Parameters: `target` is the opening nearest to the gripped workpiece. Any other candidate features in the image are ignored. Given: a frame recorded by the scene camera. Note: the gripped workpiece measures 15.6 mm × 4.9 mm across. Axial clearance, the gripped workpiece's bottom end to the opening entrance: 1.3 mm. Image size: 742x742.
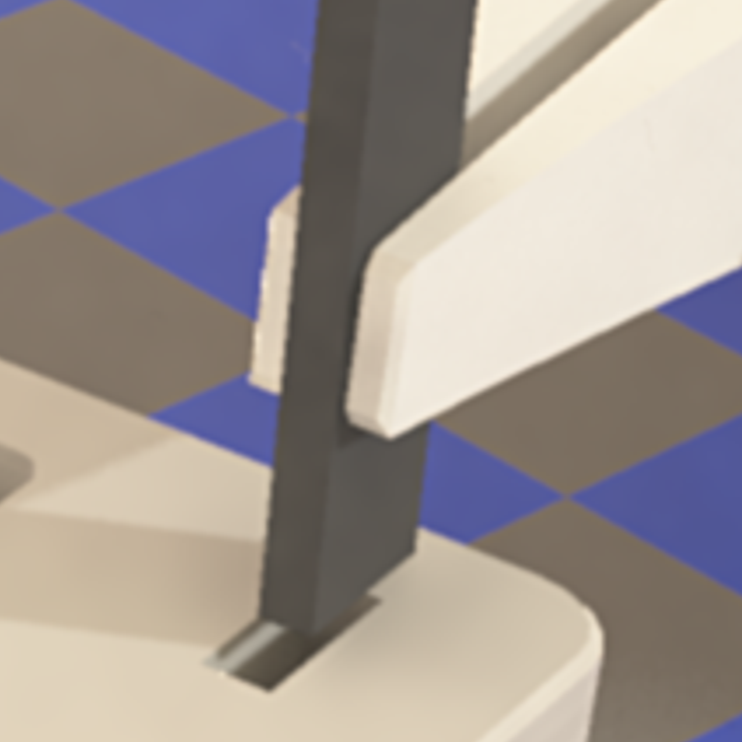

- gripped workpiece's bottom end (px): (336, 592)
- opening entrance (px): (292, 631)
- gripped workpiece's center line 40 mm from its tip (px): (385, 126)
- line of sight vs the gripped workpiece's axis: 59°
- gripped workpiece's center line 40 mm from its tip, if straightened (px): (403, 133)
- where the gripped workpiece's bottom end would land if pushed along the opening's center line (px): (334, 606)
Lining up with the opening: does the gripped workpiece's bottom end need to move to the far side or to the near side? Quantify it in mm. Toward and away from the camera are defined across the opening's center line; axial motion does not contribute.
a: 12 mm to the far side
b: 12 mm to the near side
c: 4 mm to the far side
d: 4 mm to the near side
d
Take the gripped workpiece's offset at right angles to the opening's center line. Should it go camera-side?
Yes.
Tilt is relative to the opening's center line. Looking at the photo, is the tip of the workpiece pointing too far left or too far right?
It's pointing too far right.
